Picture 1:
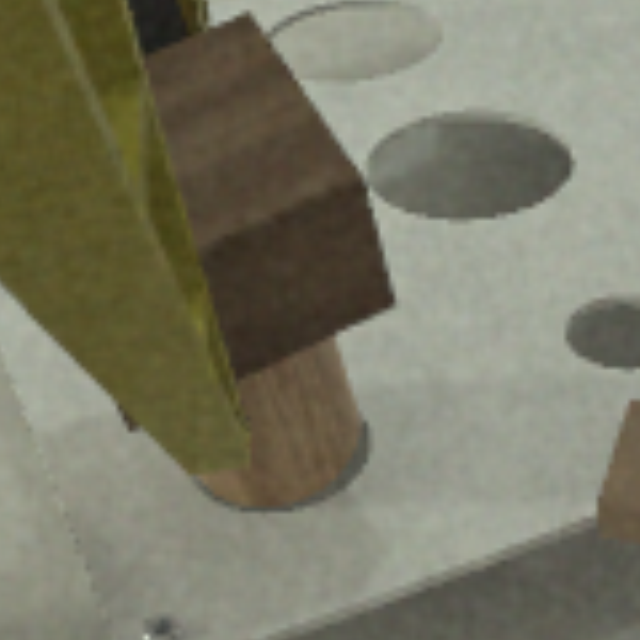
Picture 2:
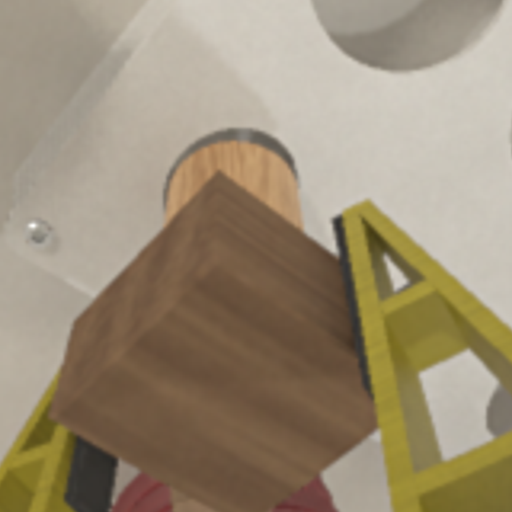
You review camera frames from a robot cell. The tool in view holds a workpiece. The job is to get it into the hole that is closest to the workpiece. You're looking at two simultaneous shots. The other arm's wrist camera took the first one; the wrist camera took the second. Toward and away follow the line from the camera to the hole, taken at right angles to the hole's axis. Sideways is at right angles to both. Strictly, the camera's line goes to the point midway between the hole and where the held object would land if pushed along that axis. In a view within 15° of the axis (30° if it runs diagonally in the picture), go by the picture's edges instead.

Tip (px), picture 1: [274, 434]
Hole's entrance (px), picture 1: [278, 448]
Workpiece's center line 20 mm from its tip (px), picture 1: [237, 338]
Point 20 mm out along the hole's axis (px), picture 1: [257, 326]
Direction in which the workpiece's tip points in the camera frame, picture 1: [0.15, 0.57, 0.81]
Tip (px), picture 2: [233, 200]
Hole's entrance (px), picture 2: [232, 192]
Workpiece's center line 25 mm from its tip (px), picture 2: [233, 284]
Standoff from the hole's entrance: 3 mm
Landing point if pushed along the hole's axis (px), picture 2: [229, 193]
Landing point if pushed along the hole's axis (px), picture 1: [277, 451]
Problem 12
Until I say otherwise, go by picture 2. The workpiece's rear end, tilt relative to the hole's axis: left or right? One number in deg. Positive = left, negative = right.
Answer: +14
